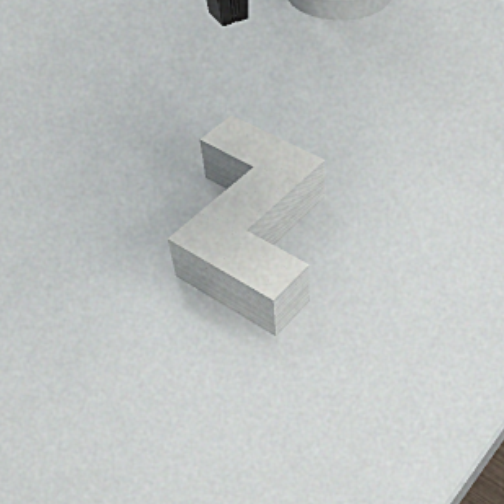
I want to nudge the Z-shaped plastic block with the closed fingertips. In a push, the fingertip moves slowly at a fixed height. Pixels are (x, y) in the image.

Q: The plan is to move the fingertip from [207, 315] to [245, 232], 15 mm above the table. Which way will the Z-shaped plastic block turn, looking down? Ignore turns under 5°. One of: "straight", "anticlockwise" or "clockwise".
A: straight
